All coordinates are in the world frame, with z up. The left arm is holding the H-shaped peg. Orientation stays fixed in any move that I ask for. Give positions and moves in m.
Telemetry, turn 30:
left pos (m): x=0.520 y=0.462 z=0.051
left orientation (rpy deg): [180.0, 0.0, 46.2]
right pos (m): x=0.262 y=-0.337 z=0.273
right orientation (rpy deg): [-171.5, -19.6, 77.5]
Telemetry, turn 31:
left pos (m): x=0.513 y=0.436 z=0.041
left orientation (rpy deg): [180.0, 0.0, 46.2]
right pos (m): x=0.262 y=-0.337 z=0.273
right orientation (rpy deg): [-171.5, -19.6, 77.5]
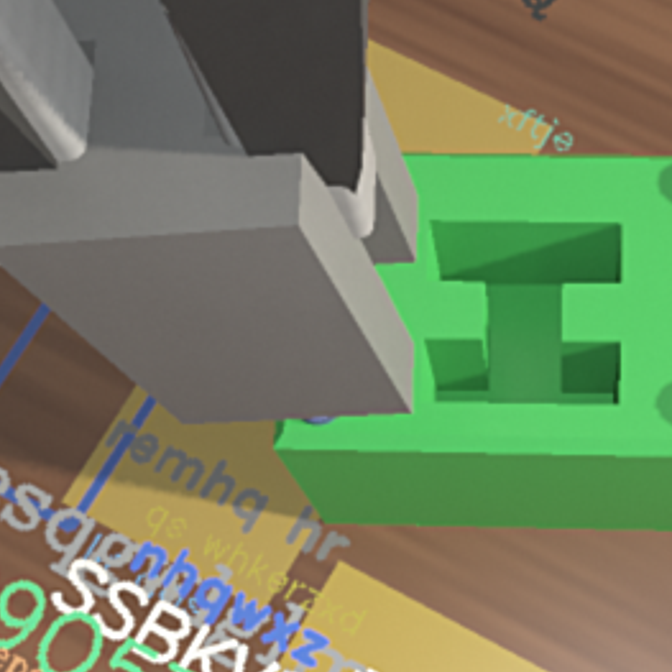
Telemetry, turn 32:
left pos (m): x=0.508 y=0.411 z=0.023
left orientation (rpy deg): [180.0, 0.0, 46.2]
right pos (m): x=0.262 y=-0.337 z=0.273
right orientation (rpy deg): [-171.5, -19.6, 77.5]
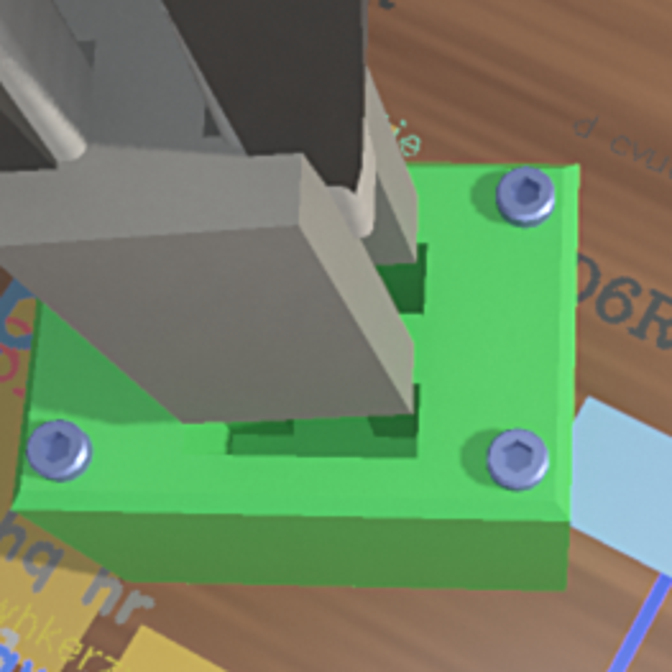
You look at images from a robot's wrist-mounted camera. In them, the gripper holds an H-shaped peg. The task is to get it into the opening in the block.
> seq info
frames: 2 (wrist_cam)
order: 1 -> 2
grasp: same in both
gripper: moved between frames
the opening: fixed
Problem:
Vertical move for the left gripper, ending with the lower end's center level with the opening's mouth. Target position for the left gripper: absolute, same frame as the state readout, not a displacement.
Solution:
x=0.508 y=0.411 z=0.017

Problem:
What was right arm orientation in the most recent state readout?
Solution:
[-171.5, -19.6, 77.5]
